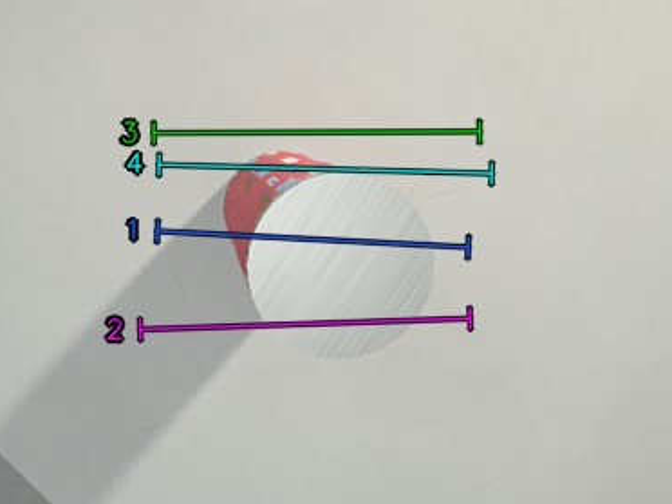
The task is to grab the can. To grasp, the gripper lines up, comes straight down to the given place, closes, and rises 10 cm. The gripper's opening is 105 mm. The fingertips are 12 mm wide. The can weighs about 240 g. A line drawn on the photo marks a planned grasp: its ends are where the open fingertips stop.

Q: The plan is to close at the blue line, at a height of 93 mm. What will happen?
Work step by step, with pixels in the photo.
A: Open fingertips: (157, 231) and (468, 247)
Way in: clear.
The fingers overlap it by 41 mm from their tips.
Width at the pads: 52 mm
Once gripped, the pads press on it head-on.
Weight: about 240 g
Center of mass: (305, 231), 2 mm horizontally from the middle of where it's gripped
The pads can hold that.
Answer: It's held firmly, and lifts cleanly.
